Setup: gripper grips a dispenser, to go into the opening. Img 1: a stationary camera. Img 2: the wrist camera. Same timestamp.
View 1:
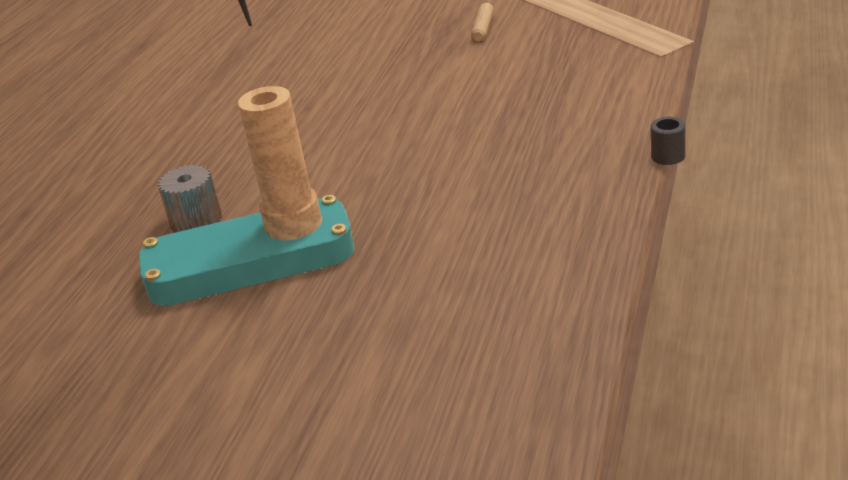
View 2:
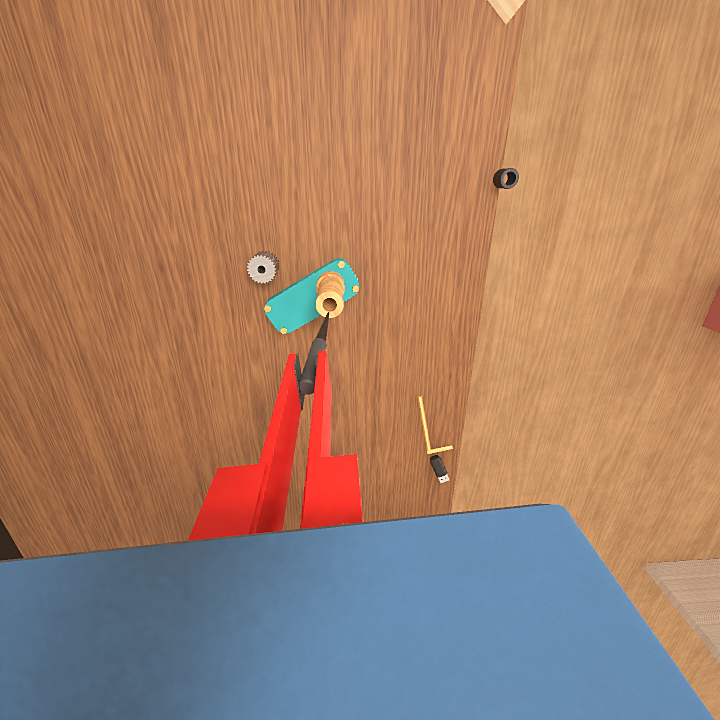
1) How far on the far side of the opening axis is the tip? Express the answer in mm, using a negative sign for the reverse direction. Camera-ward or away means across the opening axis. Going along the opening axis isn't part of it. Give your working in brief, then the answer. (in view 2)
View 2: tip at [328, 313], opening at [329, 304]
View 1: tip at [250, 25], opening at [263, 98]
Let g be the gap along the axis, d the offset away from view 2's camera, and s the offset to the right in view 2
s ≈ -0.6 mm
In view 2 it looks 5.7 mm out along the axis: 0.29 g + 0.96 d = 5.7
In view 1 it looks 28.7 mm out along the axis: 0.9 g - 0.36 d - 0.24 s = 28.7
Solving: g = 30.4 mm, d = -3.3 mm
Answer: -3.3
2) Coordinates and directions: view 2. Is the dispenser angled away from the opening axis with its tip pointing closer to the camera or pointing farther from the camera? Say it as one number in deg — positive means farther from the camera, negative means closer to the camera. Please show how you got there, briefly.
Tip at [328, 313]
50 mm back along its center line: [319, 345]
If it were straight, that would be at [326, 340]
The difference has a component of 5.0 px farther from the camera
At about 1.61 px/mm, that's 5.0 / 1.61 = 3.1 mm
Its back end leans asin(3.1 / 50) = 4° that way, so its tip points closer to the camera
Answer: -4
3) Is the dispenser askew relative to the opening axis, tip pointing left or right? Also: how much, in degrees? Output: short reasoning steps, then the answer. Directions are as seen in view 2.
Tip at [328, 313]
50 mm back along its center line: [319, 345]
If it were straight, that would be at [326, 340]
The difference has a component of 7.4 px left
At about 1.76 px/mm, that's 7.4 / 1.76 = 4.2 mm
Its back end leans asin(4.2 / 50) = 5° that way, so its tip points right
Answer: 5 deg right
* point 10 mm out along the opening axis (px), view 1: [258, 76]
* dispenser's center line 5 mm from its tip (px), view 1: [246, 14]
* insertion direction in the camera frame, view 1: [0.13, 0.82, 0.56]
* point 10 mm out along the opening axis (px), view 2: [329, 308]
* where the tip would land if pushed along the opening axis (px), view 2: [329, 300]
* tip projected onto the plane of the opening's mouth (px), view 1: [266, 94]
